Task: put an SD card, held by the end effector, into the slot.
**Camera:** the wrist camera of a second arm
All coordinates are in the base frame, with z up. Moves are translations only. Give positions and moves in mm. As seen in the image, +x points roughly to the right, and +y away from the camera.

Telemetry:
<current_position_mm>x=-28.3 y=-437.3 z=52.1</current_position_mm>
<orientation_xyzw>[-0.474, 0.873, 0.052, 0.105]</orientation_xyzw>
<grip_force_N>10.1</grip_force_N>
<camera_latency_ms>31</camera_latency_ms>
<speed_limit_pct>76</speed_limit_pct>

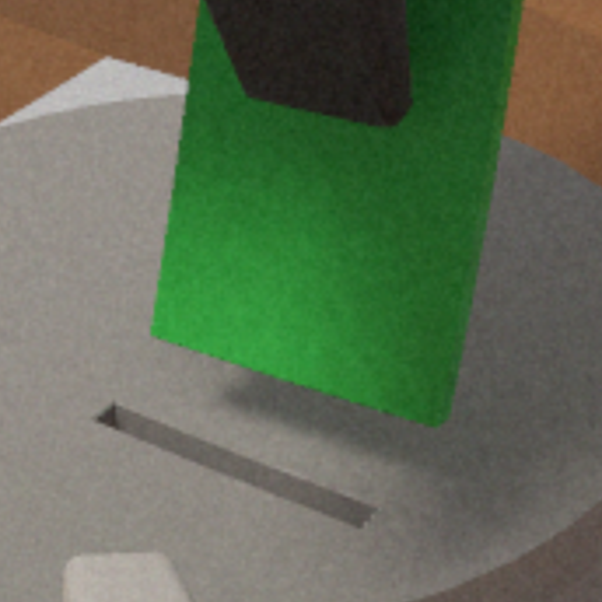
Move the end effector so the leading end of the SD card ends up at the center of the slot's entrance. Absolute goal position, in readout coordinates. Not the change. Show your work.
Now at x=-28.3 y=-437.3 z=52.1
Move by x=-4.7 y=1.6 z=-8.8
x: -28.3 - 4.7 = -33.0
y: -437.3 + 1.6 = -435.7
z: 52.1 - 8.8 = 43.3
=> x=-33.0 y=-435.7 z=43.3

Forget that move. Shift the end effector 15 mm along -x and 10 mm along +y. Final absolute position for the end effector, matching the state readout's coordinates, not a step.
x=-43.3 y=-427.3 z=52.1
